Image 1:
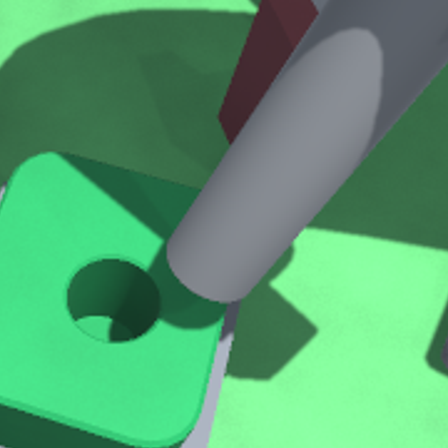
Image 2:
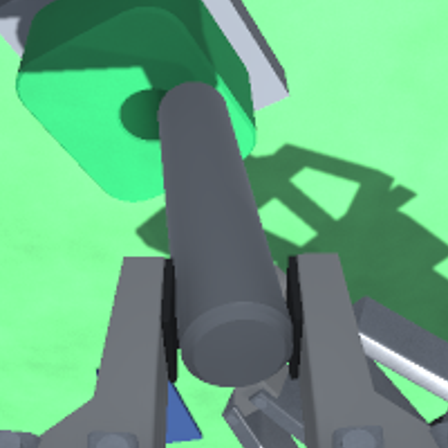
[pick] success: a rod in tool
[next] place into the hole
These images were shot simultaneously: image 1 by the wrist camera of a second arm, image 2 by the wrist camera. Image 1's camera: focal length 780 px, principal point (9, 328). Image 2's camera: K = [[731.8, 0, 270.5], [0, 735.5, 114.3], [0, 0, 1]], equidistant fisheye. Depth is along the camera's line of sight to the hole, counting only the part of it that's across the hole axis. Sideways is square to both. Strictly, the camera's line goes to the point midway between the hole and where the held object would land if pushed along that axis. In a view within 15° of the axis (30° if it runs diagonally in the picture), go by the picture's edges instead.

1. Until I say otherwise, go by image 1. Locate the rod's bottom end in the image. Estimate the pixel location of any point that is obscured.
(205, 269)
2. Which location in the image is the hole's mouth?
(114, 297)
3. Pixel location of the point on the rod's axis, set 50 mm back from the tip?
(354, 73)
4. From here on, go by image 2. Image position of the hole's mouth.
(153, 117)
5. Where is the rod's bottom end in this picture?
(192, 111)
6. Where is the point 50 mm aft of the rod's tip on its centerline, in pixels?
(210, 204)
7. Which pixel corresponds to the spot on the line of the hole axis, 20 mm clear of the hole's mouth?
(152, 164)
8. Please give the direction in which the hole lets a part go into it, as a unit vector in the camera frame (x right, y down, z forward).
[-0.10, -0.65, 0.75]
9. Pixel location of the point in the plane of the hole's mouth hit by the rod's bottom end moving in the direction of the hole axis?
(191, 83)
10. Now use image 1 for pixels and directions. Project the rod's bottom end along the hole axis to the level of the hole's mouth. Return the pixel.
(192, 298)
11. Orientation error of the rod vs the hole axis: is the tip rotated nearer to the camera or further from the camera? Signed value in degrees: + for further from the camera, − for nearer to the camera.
-14
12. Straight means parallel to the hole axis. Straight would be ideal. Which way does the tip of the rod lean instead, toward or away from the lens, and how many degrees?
Toward the lens, 14°
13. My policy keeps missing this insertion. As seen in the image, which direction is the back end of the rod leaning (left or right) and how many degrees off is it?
Right, 10 degrees
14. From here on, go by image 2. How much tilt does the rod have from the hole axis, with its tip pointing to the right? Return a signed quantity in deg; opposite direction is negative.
-3
